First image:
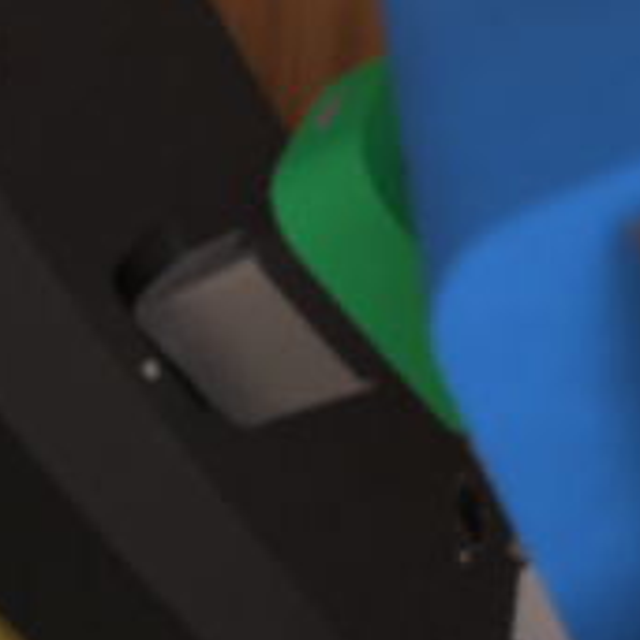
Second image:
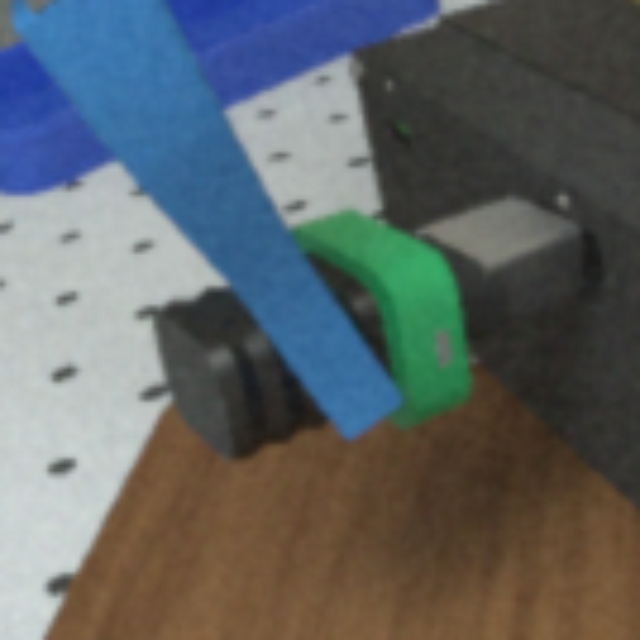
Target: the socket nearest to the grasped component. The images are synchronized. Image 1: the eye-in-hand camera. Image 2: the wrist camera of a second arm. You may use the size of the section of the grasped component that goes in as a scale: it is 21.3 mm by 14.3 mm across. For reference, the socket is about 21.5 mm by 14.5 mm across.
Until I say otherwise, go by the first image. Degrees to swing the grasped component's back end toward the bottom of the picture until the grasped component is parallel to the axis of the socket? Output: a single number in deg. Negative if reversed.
6

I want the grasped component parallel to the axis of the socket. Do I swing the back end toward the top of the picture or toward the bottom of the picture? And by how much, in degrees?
6° down

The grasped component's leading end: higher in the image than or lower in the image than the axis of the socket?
lower

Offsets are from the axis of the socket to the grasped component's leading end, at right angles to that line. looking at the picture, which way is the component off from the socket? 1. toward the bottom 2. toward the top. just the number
1

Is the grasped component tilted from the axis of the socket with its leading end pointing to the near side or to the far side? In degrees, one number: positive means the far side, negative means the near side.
9

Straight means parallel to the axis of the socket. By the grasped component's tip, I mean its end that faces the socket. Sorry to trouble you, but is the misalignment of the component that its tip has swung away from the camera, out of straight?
Yes

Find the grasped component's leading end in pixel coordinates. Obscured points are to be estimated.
x=206, y=336

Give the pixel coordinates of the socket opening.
x=180, y=310

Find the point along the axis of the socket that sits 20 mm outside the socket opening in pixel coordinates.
x=321, y=273

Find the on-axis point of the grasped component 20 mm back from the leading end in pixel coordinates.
x=332, y=285

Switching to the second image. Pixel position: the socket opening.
x=574, y=259

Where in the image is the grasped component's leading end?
x=549, y=247

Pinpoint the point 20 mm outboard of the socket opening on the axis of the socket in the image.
x=468, y=298

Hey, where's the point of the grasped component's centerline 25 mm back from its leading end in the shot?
x=426, y=294

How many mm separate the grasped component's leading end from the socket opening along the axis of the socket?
2.8 mm

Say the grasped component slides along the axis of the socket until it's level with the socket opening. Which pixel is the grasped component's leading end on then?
x=564, y=242

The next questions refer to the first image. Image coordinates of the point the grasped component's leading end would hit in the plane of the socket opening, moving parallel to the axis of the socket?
x=188, y=340
